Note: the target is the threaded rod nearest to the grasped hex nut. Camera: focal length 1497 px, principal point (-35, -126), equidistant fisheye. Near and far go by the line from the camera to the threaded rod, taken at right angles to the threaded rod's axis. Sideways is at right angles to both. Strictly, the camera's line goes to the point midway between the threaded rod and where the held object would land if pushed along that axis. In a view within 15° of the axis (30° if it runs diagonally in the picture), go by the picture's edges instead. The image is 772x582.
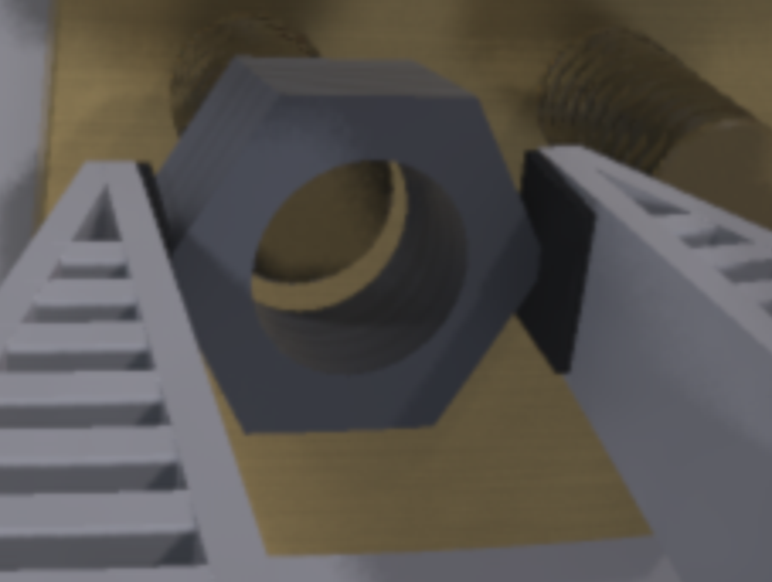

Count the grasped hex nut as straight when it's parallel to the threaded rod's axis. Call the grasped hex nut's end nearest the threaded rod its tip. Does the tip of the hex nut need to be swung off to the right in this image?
Yes.

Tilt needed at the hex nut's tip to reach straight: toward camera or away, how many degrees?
Toward, 5°
